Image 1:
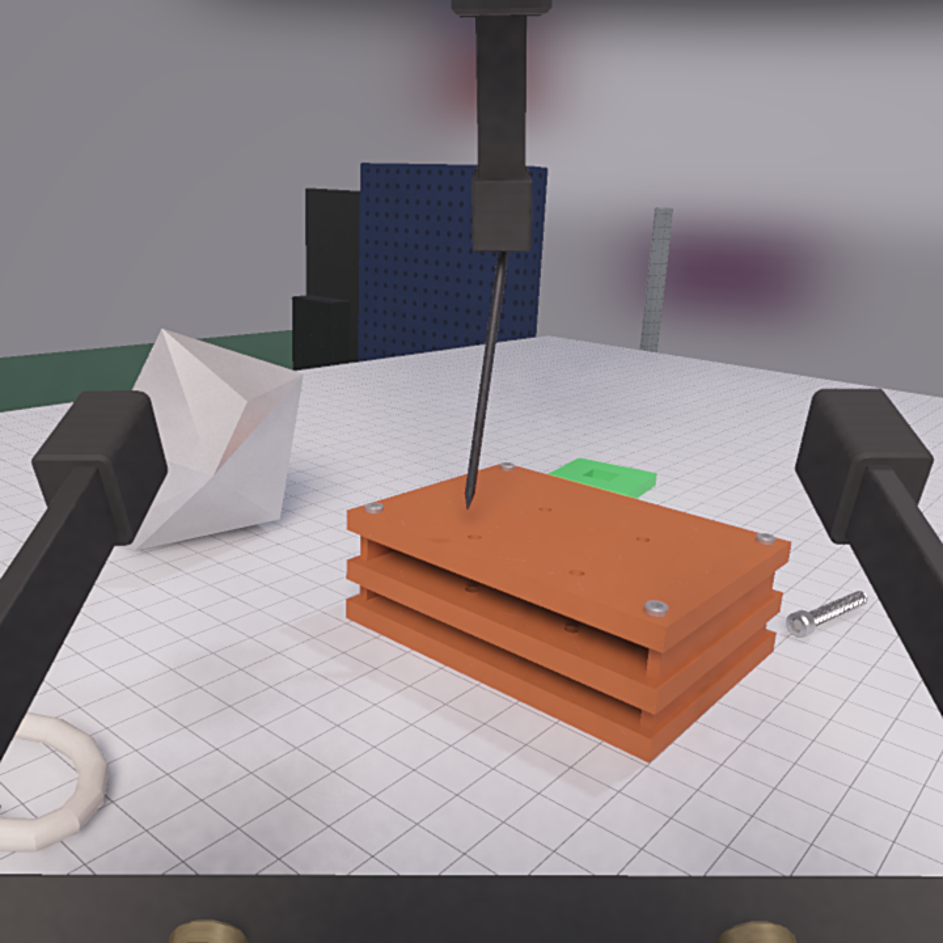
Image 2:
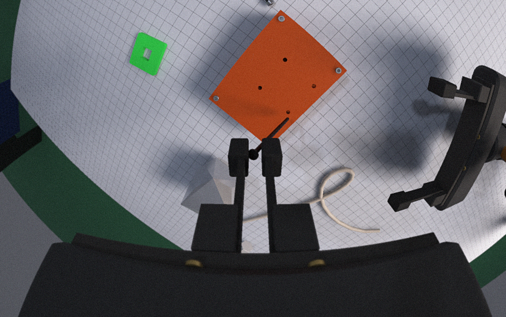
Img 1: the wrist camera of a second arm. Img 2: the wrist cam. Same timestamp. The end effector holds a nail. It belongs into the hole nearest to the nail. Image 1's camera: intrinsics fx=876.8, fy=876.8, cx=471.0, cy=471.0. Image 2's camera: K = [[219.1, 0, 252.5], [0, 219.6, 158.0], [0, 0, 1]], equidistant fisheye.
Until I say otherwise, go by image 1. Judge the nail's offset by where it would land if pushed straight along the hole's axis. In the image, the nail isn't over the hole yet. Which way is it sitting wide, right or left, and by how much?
Left, 2 mm

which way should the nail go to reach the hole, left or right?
right

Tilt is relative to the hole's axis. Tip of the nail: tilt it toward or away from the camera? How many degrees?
Away, 13°

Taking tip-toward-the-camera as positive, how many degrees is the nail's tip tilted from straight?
13 degrees

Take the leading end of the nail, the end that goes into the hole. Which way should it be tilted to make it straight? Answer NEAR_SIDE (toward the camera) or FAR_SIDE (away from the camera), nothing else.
FAR_SIDE

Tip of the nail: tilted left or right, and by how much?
Left by 5°

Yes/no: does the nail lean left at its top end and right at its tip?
no
